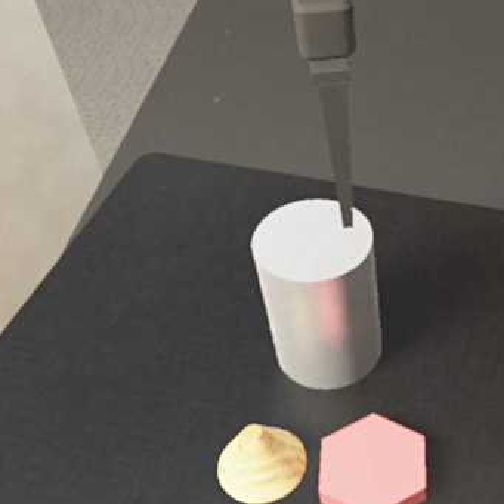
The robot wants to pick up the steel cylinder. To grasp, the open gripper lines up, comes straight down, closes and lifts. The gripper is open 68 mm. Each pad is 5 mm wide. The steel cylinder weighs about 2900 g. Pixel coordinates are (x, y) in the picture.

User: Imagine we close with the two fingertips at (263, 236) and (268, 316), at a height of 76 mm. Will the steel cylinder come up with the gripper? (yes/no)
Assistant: no
